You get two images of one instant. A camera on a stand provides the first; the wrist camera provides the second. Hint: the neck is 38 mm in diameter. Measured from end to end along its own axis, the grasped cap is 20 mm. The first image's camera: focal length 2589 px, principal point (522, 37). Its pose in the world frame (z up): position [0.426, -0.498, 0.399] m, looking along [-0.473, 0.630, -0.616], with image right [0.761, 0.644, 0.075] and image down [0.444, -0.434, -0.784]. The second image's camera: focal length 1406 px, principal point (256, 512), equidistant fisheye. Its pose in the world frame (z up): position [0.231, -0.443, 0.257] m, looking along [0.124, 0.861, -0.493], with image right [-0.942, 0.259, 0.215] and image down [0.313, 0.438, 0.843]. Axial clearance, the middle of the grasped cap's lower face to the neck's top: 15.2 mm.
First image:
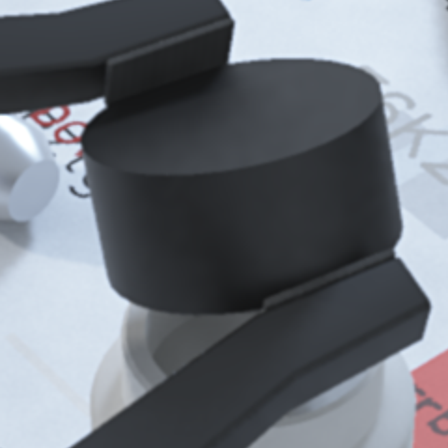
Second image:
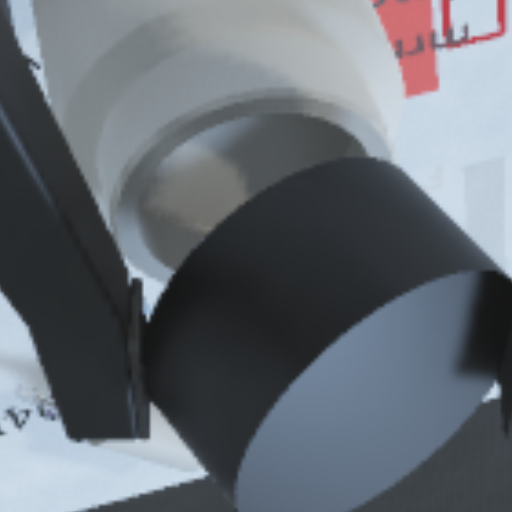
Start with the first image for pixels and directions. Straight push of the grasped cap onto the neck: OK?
Not yet. Swing the grasped cap's back end 10° to the right and 19° nearer to the camera, pivoting on its leading end. Then push it straight on.
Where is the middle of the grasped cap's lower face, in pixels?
(256, 249)
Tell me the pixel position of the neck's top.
(254, 327)
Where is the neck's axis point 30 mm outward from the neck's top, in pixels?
(257, 168)
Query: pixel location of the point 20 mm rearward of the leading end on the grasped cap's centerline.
(232, 116)
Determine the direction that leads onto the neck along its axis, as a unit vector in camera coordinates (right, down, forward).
[-0.07, 0.78, 0.62]
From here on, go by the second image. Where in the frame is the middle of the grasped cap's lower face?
(283, 291)
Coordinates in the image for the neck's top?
(256, 202)
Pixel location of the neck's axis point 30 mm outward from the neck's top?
(312, 388)
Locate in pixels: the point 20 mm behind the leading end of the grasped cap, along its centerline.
(383, 405)
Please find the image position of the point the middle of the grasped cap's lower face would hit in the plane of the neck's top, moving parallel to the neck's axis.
(256, 202)
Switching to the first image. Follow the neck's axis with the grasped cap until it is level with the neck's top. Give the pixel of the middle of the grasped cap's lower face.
(254, 327)
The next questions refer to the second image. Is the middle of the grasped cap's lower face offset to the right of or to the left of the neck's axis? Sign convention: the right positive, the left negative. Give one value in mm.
0.0
